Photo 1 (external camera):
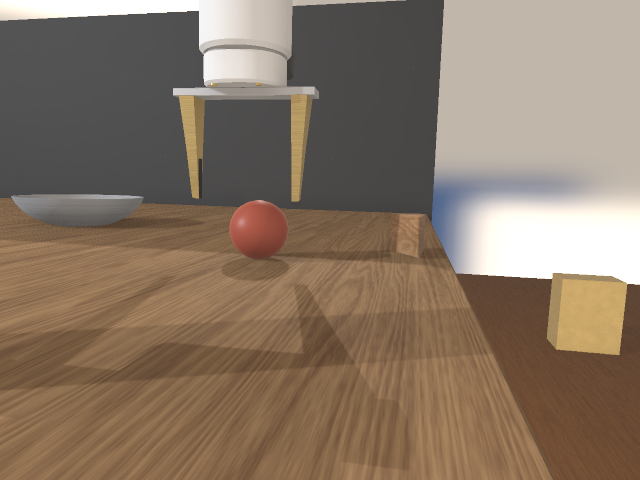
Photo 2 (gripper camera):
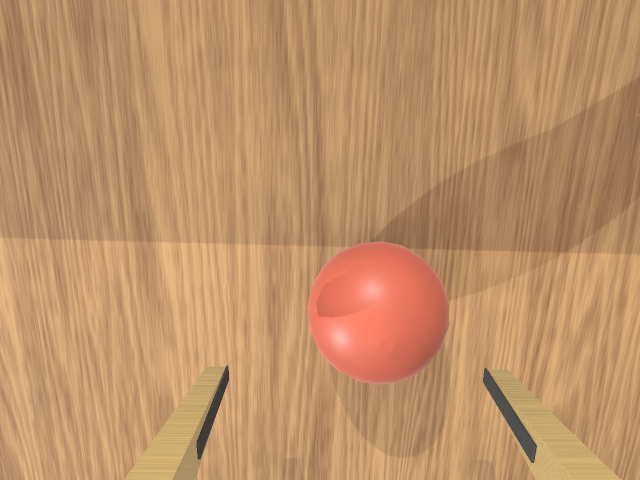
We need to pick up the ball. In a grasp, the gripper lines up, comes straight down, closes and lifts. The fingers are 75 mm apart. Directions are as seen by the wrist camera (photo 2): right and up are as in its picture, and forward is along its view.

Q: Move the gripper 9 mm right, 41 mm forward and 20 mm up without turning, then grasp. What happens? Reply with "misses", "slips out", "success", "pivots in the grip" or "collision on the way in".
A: success
